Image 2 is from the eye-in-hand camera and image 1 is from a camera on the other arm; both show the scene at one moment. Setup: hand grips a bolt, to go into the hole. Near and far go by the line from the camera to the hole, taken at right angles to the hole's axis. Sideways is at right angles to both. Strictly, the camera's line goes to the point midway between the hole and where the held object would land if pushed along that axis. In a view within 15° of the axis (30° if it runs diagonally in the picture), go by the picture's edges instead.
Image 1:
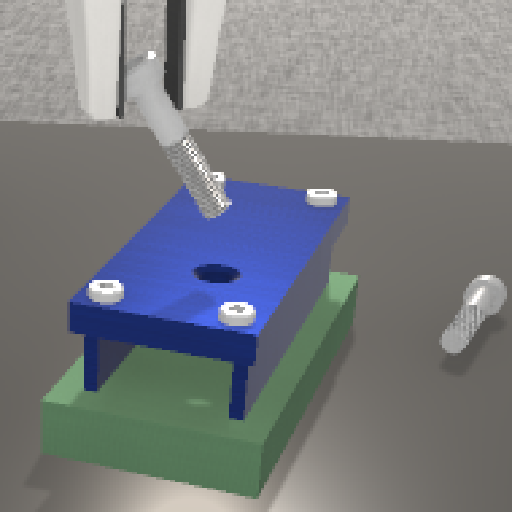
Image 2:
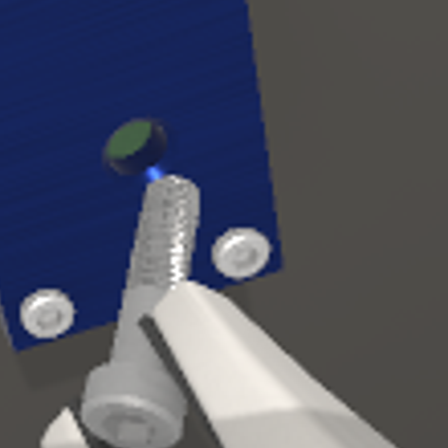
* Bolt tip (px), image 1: [217, 210]
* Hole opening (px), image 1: [216, 273]
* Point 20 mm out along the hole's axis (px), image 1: [224, 175]
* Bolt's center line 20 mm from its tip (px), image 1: [166, 123]
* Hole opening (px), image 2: [140, 152]
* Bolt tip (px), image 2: [173, 193]
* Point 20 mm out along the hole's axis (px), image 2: [213, 229]
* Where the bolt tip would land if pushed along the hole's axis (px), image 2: [131, 147]
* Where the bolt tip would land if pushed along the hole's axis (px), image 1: [213, 270]
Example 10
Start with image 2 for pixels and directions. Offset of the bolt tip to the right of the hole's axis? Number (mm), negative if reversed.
-0.5
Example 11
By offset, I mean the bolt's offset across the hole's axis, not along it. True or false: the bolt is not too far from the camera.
True
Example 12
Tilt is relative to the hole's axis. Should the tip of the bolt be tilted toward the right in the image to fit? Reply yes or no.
no
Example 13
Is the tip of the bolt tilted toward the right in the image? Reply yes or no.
yes
